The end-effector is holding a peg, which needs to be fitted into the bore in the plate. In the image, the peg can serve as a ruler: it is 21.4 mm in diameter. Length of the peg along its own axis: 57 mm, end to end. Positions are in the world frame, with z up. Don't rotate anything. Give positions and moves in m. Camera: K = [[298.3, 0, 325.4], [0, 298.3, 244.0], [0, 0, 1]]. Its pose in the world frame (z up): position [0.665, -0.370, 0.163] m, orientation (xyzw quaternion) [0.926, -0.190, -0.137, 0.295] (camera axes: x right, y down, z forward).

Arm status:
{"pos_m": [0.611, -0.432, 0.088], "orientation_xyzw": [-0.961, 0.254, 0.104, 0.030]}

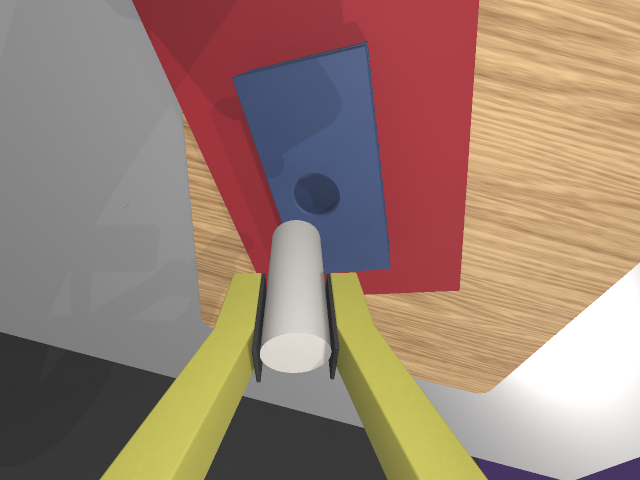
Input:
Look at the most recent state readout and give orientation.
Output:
[-0.961, 0.254, 0.104, 0.030]
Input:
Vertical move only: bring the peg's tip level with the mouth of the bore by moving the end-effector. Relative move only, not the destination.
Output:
[0.000, 0.000, -0.029]
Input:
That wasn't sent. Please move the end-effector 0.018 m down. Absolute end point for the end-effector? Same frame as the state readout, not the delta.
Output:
[0.611, -0.432, 0.070]
